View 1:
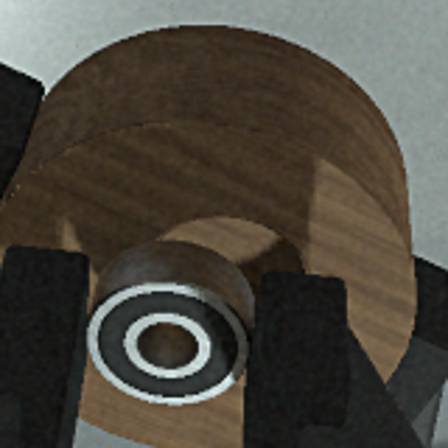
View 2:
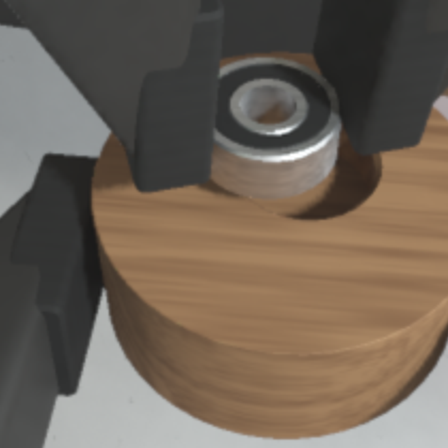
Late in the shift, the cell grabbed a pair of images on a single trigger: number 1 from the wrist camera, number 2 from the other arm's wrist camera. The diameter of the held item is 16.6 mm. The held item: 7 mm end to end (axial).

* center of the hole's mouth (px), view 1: (225, 286)
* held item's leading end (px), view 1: (173, 303)
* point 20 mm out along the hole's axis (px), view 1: (210, 424)
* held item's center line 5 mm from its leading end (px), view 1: (169, 335)
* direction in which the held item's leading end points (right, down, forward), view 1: [0.08, -0.59, 0.80]
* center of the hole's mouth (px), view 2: (305, 160)
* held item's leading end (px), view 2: (266, 145)
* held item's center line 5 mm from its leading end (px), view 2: (267, 114)
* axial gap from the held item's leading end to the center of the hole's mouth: 4 mm
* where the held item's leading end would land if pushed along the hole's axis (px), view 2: (265, 167)
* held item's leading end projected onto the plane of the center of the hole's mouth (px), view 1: (177, 279)

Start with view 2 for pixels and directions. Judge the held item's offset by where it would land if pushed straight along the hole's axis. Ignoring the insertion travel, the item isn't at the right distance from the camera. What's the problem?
It's too close to the camera.

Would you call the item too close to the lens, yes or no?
Yes
